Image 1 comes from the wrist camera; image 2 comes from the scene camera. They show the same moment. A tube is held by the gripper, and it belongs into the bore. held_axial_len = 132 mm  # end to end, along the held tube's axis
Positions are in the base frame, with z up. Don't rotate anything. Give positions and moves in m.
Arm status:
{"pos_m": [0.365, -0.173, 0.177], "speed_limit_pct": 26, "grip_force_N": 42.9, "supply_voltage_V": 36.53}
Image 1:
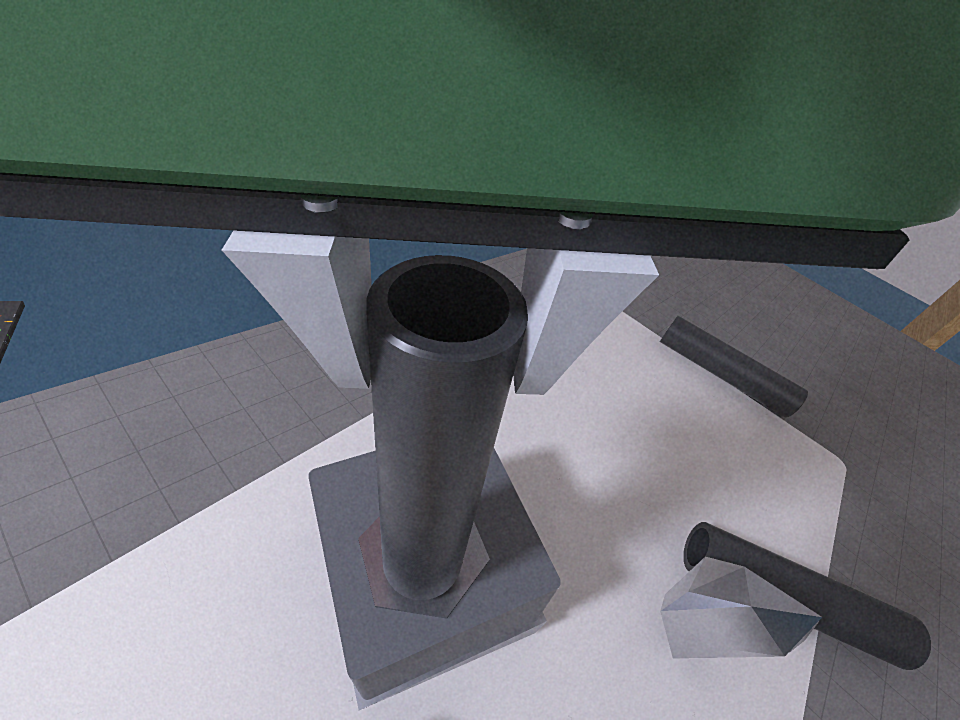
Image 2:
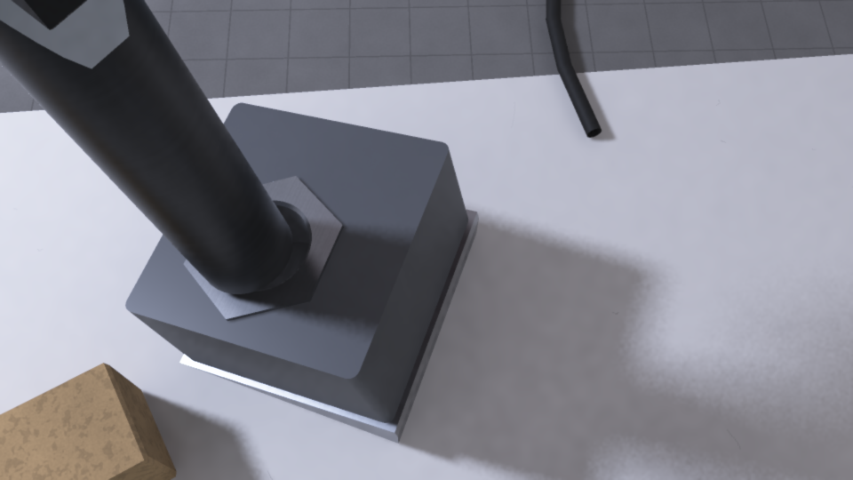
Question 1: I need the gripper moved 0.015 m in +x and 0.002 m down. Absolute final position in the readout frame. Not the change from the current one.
[0.380, -0.173, 0.175]
